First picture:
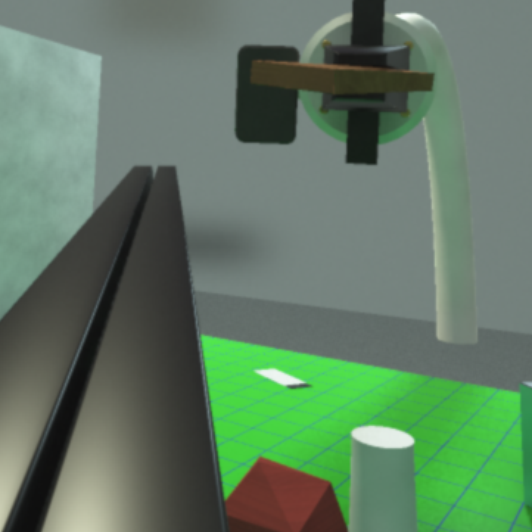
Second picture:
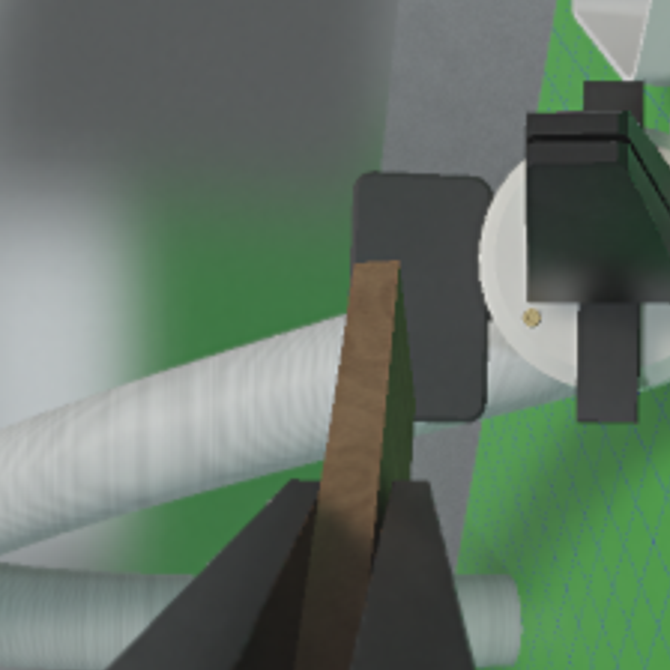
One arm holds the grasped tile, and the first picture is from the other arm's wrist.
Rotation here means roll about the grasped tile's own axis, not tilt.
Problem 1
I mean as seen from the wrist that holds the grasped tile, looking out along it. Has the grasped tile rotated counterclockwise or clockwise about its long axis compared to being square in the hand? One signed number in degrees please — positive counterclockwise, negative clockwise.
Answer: 4.6
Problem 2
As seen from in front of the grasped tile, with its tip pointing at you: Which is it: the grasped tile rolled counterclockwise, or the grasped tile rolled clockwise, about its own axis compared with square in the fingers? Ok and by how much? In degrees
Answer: Clockwise, 4.6°
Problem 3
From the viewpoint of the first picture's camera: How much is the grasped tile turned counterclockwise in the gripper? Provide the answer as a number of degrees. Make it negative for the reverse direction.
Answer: -4.6
